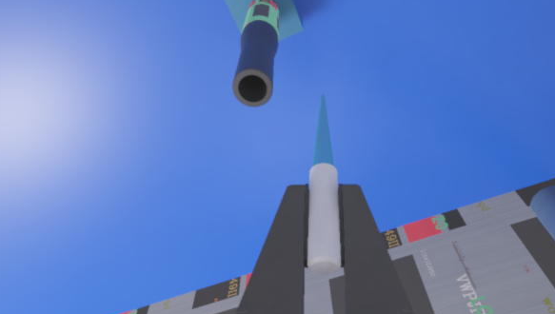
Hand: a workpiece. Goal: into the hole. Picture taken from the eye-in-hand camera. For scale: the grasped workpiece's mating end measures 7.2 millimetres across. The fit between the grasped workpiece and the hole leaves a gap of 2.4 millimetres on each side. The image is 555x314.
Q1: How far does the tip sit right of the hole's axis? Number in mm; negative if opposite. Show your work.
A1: Tip at (322, 95), hole at (252, 88)
Gap along the axis ≈ 10.7 mm
Pushed straight in, it lands at (320, 85)
Its miss has a component of 68.1 px right
Scale that way ≈ 2.37 px/mm
Offset = 68.1 / 2.37 = 28.7 mm
=> +28.7

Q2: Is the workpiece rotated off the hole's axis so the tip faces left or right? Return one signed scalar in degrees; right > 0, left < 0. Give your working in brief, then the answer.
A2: Tip at (322, 95)
50 mm back along its center line: (323, 190)
If it were straight, that would be at (337, 162)
The difference has a component of 12.0 px left
At about 3.2 px/mm, that's 12.0 / 3.2 = 3.8 mm
Its tail end leans asin(3.8 / 50) = 4° that way, so its tip points right
=> +4

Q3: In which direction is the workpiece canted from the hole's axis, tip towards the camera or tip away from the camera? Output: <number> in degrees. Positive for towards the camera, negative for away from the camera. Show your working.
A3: Tip at (322, 95)
50 mm back along its center line: (323, 190)
If it were straight, that would be at (337, 162)
The difference has a component of 30.2 px away from the camera
At about 2.66 px/mm, that's 30.2 / 2.66 = 11.4 mm
Its tail end leans asin(11.4 / 50) = 13° that way, so its tip points towards the camera
=> +13

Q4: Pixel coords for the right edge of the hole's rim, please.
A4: (267, 88)

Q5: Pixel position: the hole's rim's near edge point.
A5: (251, 74)

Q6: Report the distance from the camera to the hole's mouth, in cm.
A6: 17.3 cm

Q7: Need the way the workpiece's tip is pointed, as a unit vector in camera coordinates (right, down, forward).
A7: [0.00, -0.76, 0.65]
